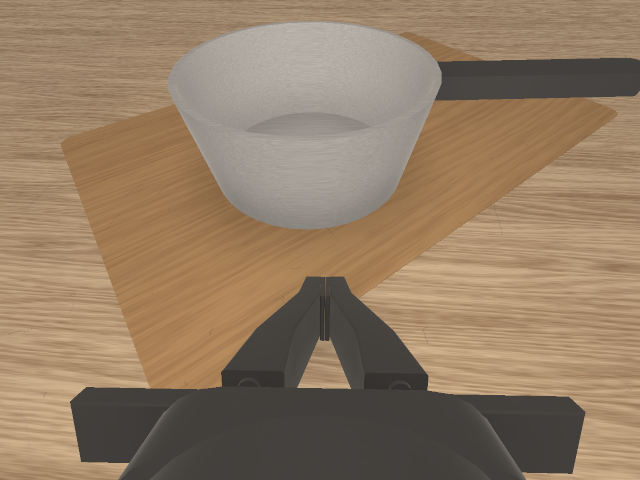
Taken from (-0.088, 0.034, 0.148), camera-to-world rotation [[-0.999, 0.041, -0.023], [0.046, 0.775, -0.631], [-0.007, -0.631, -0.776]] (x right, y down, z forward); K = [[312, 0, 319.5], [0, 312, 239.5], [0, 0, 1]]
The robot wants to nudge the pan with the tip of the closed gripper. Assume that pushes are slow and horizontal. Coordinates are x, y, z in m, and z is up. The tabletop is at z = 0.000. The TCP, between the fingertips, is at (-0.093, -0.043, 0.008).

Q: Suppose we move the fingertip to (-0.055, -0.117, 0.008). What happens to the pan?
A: It slides, and turns clockwise by about 15° (seen from above).

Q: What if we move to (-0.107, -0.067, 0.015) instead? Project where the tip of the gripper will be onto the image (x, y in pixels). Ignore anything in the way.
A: (349, 248)

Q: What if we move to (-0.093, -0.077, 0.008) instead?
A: (321, 243)

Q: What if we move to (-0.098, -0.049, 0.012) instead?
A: (334, 282)
